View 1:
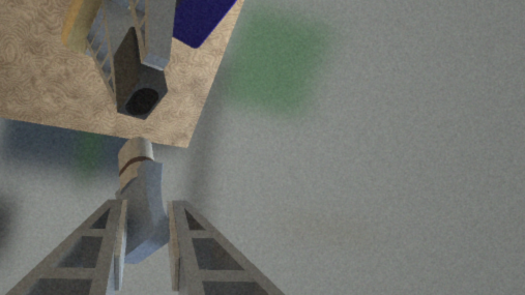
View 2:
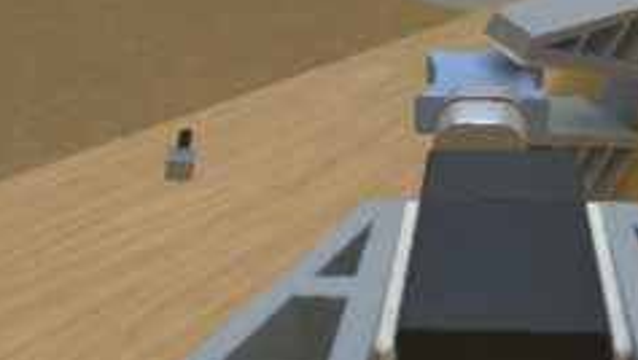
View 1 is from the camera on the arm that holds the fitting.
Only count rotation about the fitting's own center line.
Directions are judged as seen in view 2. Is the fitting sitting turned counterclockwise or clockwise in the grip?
Counterclockwise
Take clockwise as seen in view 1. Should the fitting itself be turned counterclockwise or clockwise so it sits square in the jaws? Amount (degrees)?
Counterclockwise, 27.7°
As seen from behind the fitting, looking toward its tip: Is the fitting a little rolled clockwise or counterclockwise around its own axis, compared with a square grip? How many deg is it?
Clockwise, 27.7°
